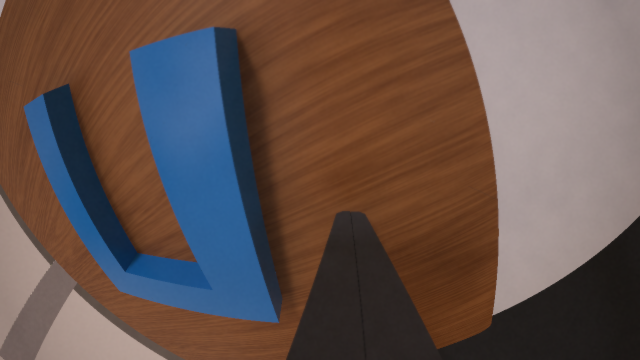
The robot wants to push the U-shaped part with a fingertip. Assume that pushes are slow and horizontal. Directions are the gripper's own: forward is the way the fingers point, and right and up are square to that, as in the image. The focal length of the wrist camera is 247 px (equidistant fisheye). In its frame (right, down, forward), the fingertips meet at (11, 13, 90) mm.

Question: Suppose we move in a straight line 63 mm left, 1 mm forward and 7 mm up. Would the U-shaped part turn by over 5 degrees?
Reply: Yes.
